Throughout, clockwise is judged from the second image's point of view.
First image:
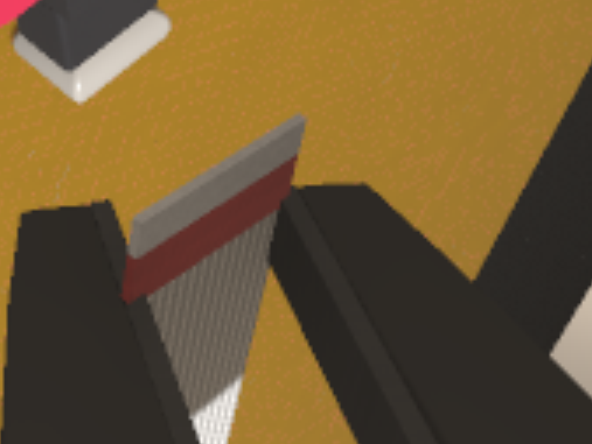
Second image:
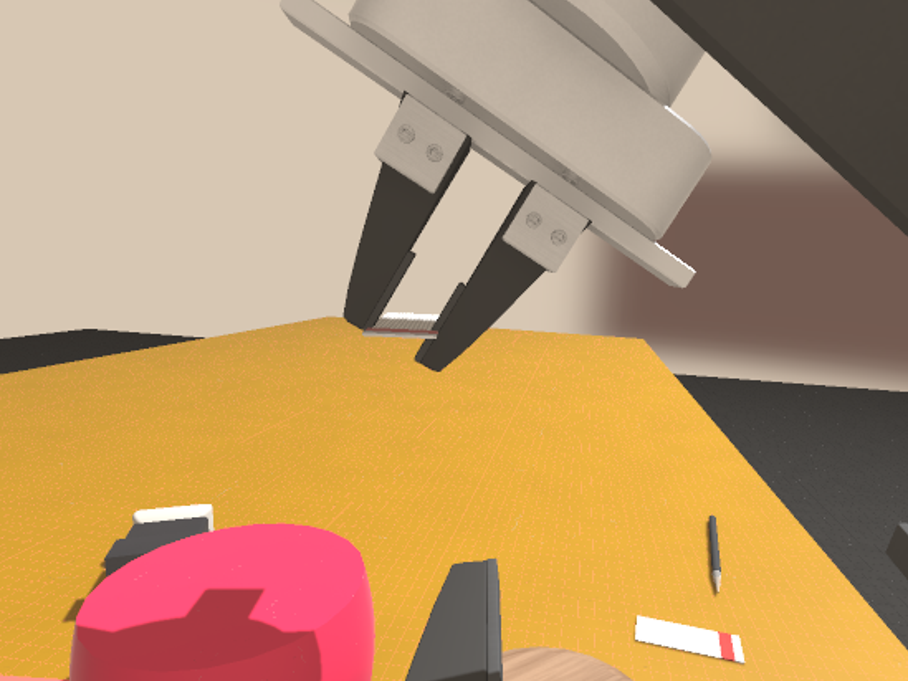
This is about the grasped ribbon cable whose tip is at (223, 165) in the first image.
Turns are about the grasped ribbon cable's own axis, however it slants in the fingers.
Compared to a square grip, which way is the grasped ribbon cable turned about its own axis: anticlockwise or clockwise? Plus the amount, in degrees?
29.0° anticlockwise
